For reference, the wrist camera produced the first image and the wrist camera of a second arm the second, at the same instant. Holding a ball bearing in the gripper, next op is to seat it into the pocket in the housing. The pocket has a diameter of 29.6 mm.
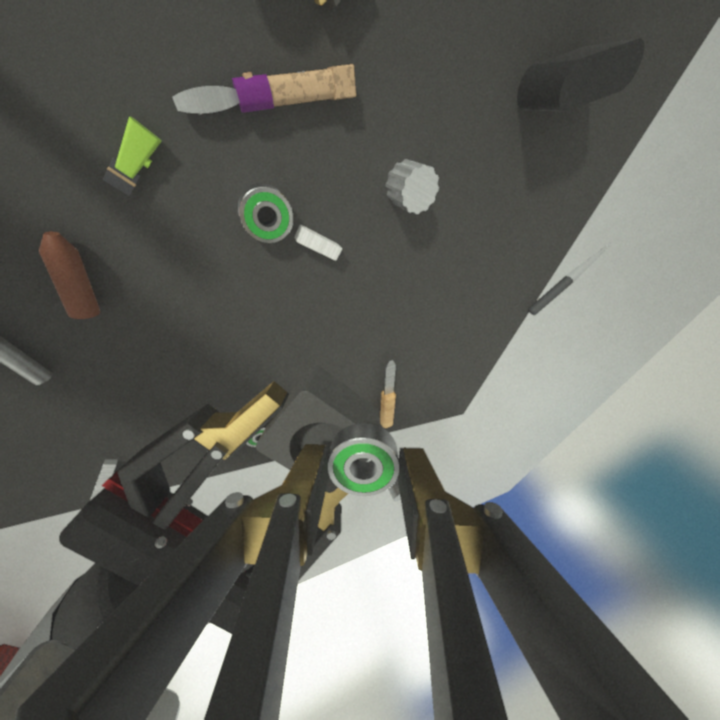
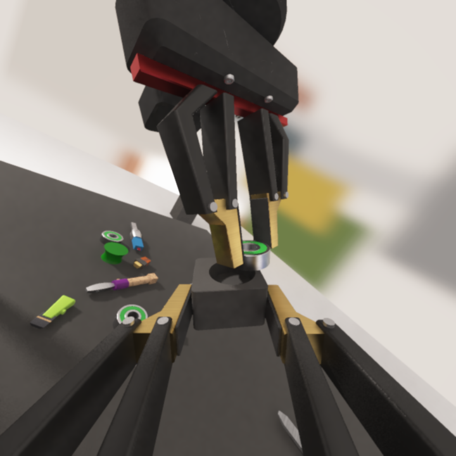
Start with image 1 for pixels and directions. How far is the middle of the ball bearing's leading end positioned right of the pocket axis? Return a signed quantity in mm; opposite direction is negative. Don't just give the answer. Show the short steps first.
Leading end at (363, 451), pocket at (323, 450)
Gap along the axis ≈ 0.7 mm
Pushed straight in, it lands at (363, 450)
Its miss has a component of 40.5 px right
Scale that way ≈ 2.3 px/mm
Offset = 40.5 / 2.3 = 17.6 mm
Answer: +17.6
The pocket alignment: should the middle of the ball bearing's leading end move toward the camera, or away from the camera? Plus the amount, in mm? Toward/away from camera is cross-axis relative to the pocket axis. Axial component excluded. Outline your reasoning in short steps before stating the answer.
Image 1: leading end at (363, 451), pocket at (323, 450)
Image 2: leading end at (248, 260), pocket at (232, 270)
Let g be the gap along the axis, d the offset away from image 1's camera, and s the offset to the right in image 1
s ≈ 17.6 mm
In image 1 it looks -2.8 mm out along the axis: 0.66 g + 0.75 d - 0.08 s = -2.8
In image 2 it looks 7.5 mm out along the axis: 0.86 g - 0.39 d + 0.34 s = 7.5
Solving: g = 0.7 mm, d = -2.4 mm
Answer: away, 2.4 mm
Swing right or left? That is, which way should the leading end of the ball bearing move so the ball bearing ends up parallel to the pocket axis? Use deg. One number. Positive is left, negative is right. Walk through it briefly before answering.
Leading end at (363, 451)
10 mm back along its center line: (363, 468)
If it were straight, that would be at (363, 469)
The difference has a component of 0.3 px left
At about 2.51 px/mm, that's 0.3 / 2.51 = 0.1 mm
Its rear end leans asin(0.1 / 10) = 1° that way, so its leading end points right
Answer: +1
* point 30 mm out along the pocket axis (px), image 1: (310, 512)
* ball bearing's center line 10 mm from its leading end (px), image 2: (249, 247)
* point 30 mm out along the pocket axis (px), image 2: (233, 225)
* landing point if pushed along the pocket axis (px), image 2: (248, 261)
